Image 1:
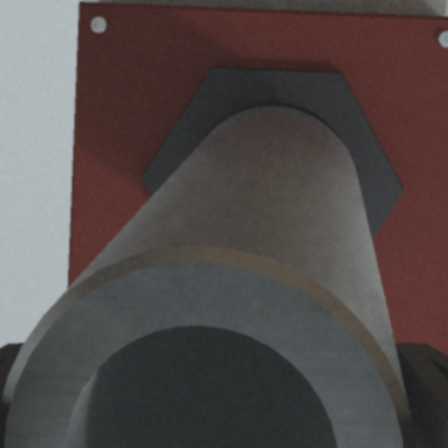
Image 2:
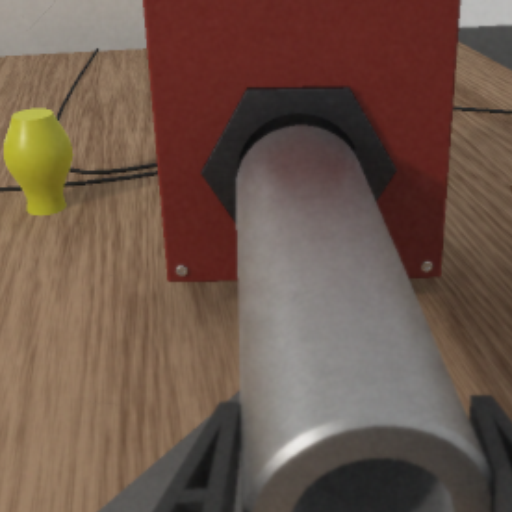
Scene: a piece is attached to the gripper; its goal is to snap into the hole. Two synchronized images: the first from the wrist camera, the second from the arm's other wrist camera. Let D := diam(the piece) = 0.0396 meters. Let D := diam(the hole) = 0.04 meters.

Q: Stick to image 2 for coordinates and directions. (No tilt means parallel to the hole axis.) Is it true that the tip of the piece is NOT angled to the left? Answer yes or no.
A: no

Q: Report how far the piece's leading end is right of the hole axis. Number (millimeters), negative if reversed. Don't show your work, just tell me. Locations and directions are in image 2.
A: 0

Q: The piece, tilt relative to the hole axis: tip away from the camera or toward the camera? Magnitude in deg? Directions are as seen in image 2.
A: 0°
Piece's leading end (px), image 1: (272, 191)
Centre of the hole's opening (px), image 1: (271, 183)
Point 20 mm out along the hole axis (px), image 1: (273, 199)
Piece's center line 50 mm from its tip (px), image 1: (259, 242)
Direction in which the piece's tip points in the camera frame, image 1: [0.11, 0.00, 0.99]
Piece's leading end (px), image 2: (299, 186)
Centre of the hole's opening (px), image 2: (299, 172)
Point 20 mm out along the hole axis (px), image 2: (300, 196)
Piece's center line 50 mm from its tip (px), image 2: (315, 260)
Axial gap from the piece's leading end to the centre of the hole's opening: 11 mm
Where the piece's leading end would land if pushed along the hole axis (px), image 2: (299, 172)
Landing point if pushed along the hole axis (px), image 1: (272, 183)

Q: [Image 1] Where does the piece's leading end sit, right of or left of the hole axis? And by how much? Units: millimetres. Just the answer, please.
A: 0 mm
